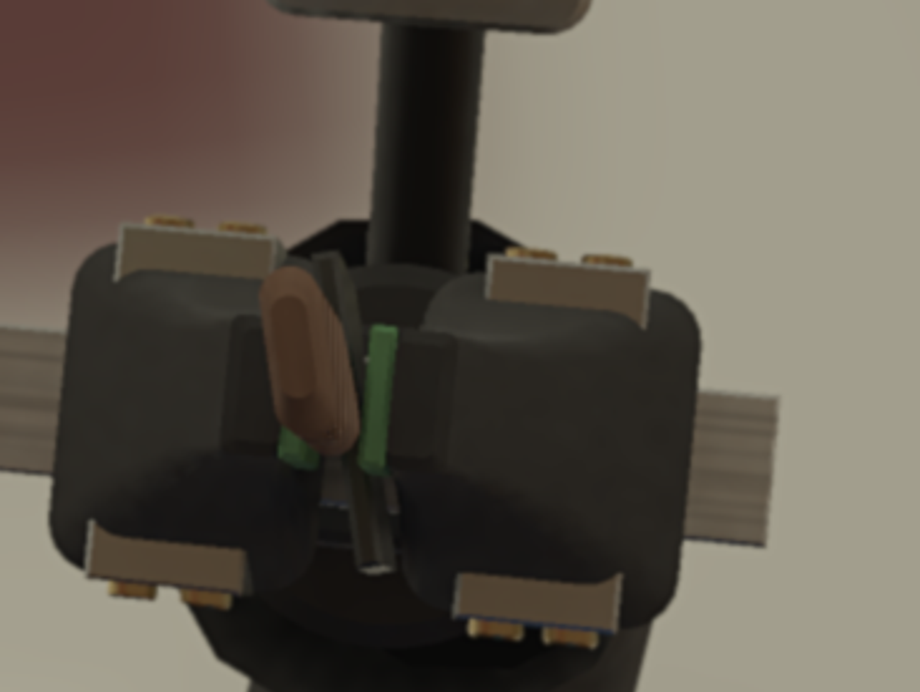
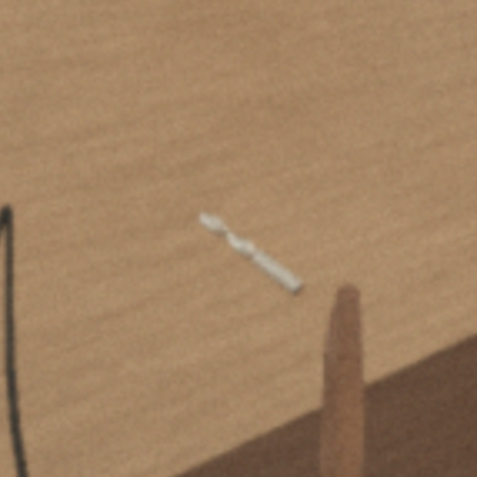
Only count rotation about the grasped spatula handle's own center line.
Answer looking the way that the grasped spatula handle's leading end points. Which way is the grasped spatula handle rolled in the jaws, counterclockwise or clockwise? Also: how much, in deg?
clockwise, 14 degrees

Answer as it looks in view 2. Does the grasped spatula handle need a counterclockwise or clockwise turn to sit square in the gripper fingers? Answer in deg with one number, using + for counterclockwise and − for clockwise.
14

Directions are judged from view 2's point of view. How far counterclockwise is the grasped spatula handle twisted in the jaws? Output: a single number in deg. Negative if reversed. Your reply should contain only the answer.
-14

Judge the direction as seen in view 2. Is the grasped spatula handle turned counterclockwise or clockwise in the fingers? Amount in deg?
clockwise, 14 degrees
